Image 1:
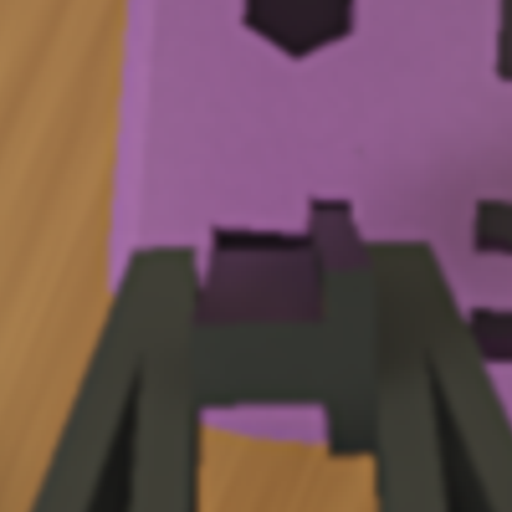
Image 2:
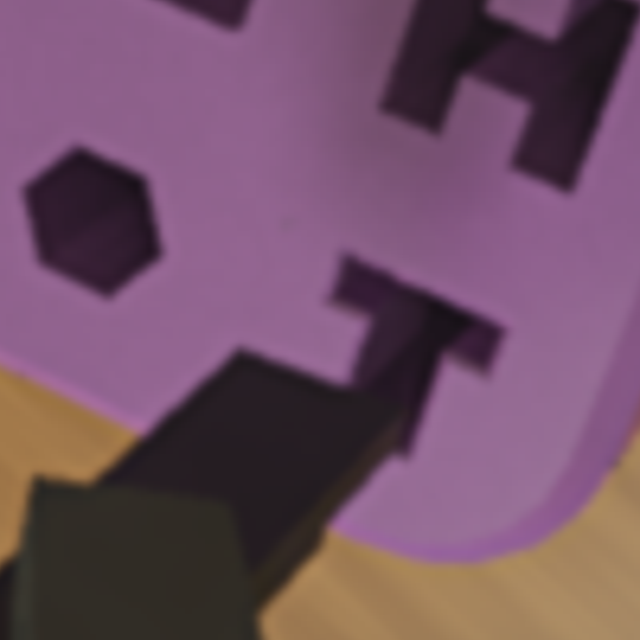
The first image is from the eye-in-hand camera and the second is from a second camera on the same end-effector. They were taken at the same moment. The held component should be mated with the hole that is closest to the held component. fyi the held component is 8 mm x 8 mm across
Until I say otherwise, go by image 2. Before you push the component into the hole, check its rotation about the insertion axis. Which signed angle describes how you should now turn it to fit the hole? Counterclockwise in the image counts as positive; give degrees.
-6°
